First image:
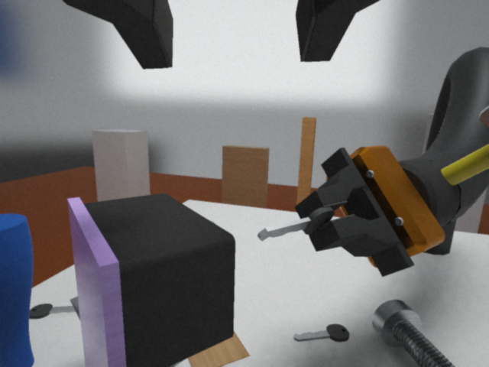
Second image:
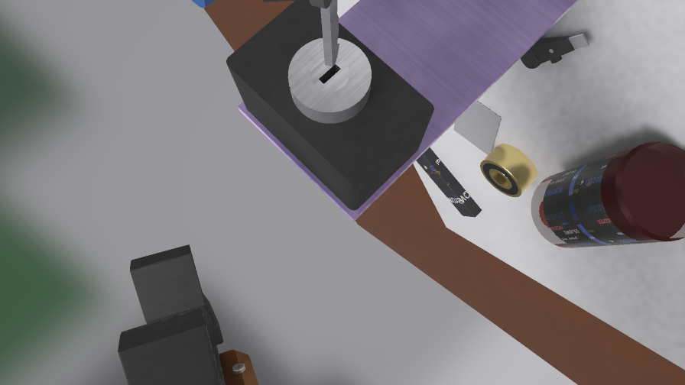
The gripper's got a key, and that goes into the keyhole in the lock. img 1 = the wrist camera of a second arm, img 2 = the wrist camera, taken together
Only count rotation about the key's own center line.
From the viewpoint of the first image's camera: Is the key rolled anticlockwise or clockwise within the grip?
anticlockwise
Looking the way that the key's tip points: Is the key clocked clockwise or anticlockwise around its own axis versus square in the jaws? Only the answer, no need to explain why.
clockwise
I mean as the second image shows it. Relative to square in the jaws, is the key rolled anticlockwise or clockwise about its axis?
clockwise
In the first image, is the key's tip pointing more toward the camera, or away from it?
toward
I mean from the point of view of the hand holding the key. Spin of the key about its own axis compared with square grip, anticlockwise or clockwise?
clockwise
